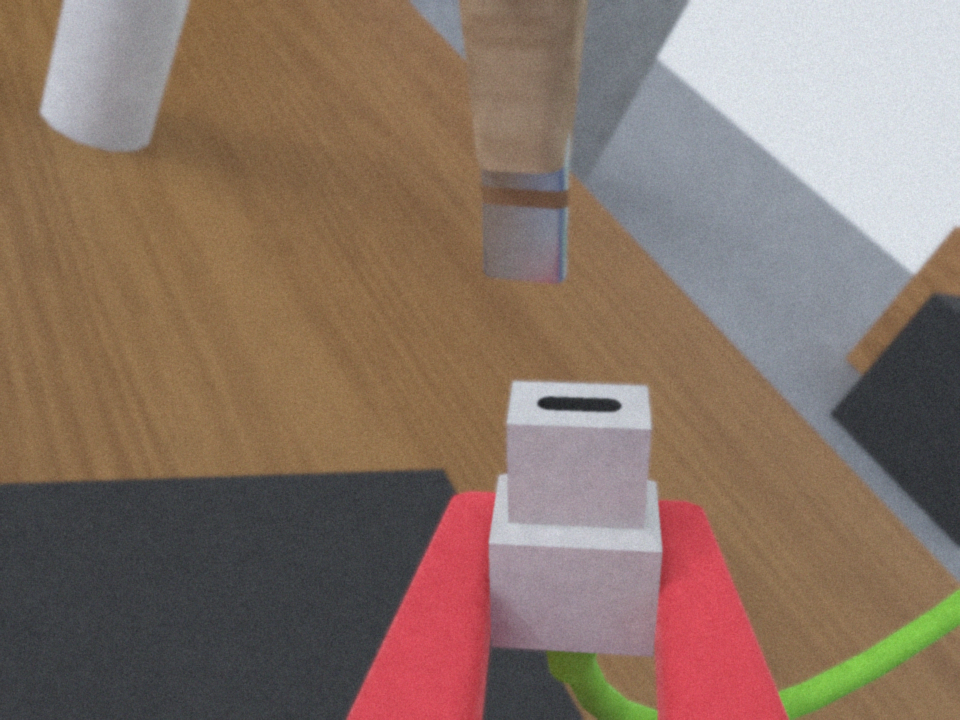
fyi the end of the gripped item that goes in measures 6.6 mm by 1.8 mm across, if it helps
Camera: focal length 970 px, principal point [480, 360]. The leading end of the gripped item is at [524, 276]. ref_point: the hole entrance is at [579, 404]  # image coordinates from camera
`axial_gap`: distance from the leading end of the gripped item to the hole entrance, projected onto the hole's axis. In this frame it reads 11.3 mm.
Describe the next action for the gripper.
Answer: Swing the gripped item's tail end 2° closer to the camera, pivoting on its leading end. Twist it 11° counterclockwise, as seen from its tail end. Move the gripped item 0.0045 m right. Then slide it straight in.

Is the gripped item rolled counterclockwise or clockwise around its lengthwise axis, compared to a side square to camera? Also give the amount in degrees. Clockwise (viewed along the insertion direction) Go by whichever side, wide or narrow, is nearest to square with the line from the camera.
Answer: clockwise, 15°
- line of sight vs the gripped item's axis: 68°
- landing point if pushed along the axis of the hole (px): [524, 401]
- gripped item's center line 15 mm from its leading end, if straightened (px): [524, 78]
